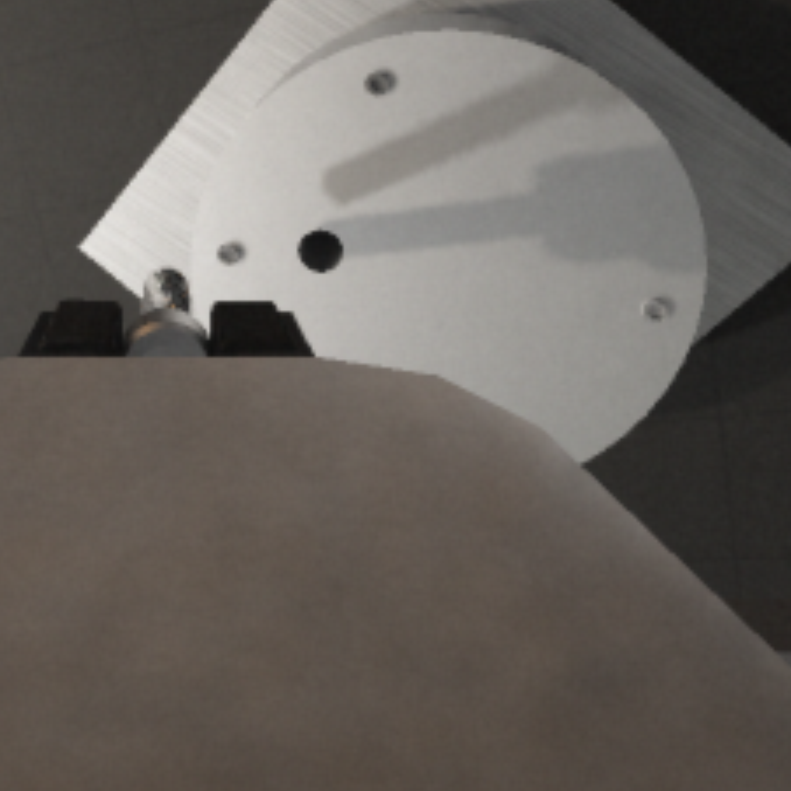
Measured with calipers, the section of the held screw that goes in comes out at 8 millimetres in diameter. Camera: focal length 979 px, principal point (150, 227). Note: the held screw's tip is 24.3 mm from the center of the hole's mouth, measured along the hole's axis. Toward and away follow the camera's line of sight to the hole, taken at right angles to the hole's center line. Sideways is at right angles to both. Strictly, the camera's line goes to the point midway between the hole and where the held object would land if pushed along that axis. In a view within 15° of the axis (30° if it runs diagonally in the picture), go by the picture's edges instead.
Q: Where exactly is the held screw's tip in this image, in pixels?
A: (166, 289)
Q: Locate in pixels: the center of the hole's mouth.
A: (320, 251)
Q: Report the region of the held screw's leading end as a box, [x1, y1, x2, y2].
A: [144, 267, 188, 310]
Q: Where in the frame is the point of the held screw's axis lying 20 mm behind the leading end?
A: (166, 318)
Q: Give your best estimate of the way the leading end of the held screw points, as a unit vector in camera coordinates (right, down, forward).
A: [0.02, -0.16, 0.99]
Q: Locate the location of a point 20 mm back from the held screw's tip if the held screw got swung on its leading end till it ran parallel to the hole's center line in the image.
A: (136, 334)
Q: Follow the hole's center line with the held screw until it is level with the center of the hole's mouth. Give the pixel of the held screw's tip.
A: (194, 245)
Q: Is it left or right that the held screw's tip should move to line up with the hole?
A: right
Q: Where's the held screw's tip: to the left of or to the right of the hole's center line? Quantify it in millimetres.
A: left, 22.5 mm
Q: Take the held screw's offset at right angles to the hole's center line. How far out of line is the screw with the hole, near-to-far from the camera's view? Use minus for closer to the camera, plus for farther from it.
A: +9.8 mm
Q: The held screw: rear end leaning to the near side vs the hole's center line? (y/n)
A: yes
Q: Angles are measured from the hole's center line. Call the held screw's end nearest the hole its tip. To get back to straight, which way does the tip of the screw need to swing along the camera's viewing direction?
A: Toward the camera
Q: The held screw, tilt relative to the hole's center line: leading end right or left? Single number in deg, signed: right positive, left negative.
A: -9
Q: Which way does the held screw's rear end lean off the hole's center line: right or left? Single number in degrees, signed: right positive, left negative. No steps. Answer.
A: 9
